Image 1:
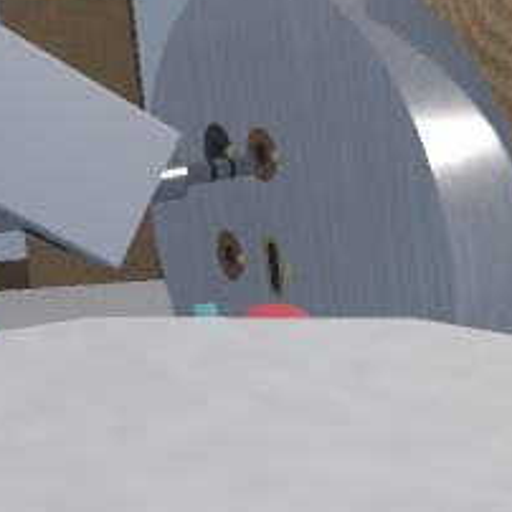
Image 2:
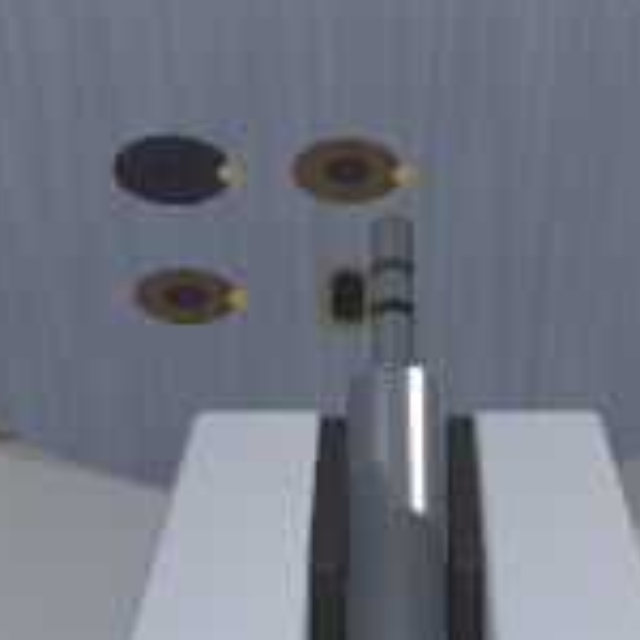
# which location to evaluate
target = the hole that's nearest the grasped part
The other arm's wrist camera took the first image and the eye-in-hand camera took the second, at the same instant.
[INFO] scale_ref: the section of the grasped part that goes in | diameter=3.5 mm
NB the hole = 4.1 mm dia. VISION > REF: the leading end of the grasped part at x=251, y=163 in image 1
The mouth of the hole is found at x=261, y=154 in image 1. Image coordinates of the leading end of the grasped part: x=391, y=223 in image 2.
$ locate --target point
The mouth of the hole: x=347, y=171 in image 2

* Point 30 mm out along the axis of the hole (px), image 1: x=102, y=182
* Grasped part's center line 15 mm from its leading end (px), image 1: x=172, y=177
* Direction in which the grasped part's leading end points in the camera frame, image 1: [0.91, -0.12, 0.41]
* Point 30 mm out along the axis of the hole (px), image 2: x=338, y=542
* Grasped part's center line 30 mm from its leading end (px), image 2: x=395, y=612
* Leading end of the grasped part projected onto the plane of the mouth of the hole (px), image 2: x=392, y=176
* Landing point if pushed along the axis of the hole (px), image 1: x=274, y=159
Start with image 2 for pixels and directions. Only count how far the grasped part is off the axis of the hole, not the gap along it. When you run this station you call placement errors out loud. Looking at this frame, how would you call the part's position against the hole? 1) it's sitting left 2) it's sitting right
2
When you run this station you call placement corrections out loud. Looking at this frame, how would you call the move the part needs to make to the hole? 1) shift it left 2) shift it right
1
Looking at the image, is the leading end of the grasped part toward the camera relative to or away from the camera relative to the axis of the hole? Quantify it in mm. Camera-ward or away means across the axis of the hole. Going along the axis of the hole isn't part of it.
Away, 0.6 mm
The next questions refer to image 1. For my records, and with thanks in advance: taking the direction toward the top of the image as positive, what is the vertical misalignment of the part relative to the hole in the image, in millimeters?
-1.2 mm
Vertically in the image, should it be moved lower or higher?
Higher
